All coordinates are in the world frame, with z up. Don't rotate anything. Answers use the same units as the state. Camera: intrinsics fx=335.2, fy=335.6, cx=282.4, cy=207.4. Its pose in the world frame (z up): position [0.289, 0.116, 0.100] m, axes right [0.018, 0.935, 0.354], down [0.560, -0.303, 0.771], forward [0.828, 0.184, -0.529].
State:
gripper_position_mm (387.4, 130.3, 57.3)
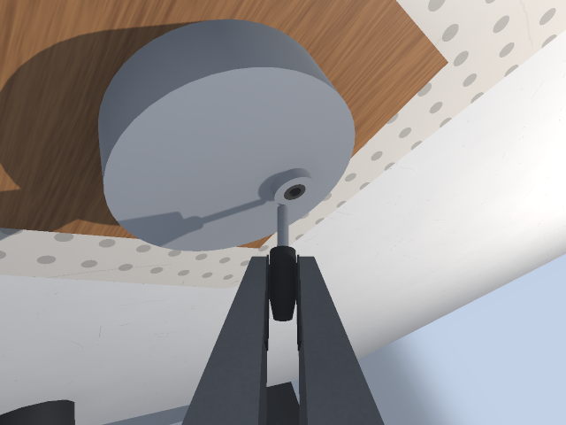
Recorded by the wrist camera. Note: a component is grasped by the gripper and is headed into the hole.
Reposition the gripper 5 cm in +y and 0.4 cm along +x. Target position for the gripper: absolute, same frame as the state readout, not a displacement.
(391.4, 180.3, 57.3)
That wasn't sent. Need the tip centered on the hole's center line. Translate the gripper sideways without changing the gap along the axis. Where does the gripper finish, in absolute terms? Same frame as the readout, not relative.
(381.8, 135.2, 57.3)
